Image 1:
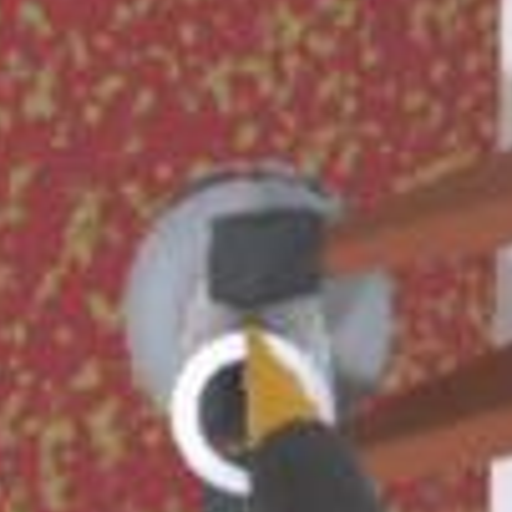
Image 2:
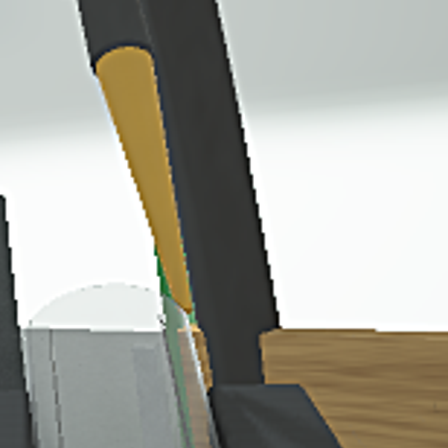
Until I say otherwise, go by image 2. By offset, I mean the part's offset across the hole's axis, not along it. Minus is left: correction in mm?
-9.7 mm

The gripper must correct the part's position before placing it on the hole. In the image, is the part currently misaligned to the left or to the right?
To the right

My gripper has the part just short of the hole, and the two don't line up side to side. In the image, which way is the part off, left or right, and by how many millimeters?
Right, 9.7 mm

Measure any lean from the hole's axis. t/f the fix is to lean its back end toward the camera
false

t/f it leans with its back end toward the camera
true
